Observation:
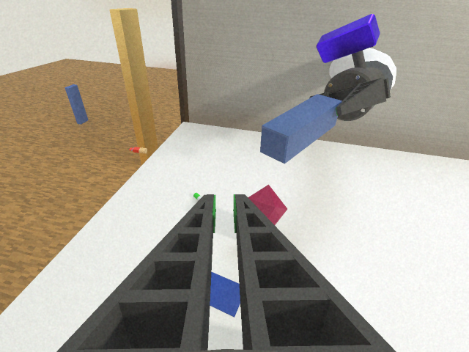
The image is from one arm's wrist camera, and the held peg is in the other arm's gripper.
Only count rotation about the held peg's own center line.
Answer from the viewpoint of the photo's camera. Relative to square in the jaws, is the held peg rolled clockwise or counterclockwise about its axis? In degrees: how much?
27.0° clockwise
